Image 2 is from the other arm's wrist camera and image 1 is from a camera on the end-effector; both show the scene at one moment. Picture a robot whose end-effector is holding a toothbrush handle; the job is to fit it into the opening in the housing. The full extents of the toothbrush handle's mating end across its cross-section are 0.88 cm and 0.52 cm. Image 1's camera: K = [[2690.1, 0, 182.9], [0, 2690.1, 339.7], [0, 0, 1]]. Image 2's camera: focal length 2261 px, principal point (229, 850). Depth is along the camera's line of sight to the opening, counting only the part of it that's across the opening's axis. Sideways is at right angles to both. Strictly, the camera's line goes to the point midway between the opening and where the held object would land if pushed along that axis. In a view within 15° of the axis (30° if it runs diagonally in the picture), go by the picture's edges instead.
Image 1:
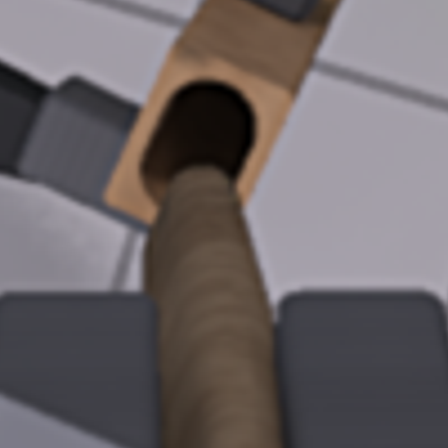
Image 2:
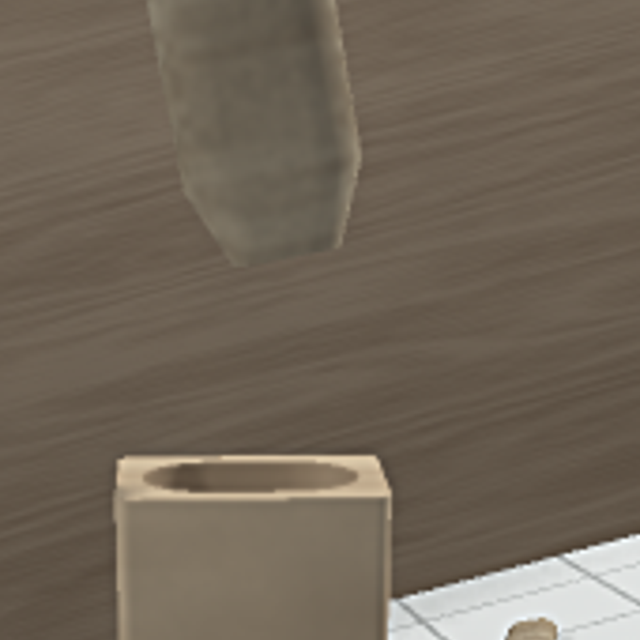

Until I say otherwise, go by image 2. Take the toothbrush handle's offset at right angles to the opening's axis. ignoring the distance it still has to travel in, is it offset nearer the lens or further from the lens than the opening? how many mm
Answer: further from the lens, 1.9 mm
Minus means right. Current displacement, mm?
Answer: -1.9 mm
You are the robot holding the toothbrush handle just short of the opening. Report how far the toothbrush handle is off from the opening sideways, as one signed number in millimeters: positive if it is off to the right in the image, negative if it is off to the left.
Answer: +1.9 mm
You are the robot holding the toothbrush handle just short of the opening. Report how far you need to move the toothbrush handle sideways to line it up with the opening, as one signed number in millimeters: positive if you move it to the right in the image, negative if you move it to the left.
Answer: -1.9 mm
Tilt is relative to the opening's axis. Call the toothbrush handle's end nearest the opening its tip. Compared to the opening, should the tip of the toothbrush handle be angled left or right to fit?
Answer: Left.
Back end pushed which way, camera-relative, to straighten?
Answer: Toward the camera.
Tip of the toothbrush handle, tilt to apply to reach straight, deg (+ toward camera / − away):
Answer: -5°
